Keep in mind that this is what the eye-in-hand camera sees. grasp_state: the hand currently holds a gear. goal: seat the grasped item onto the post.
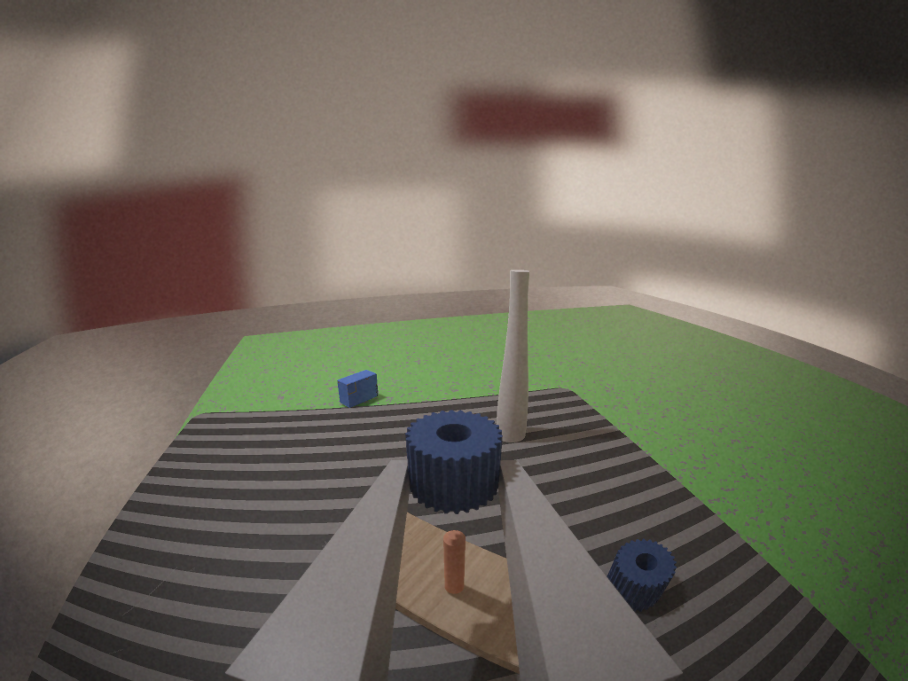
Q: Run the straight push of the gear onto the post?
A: Yes. It's lined up and straight, so push it straight on.
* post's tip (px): (454,535)
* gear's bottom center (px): (453,484)
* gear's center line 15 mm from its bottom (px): (453,451)
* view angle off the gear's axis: 50°
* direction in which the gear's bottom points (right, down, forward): [0.00, 0.96, 0.29]
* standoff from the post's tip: 0.029 m
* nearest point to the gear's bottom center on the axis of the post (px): (454,484)
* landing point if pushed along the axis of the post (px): (453,535)
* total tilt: 0°
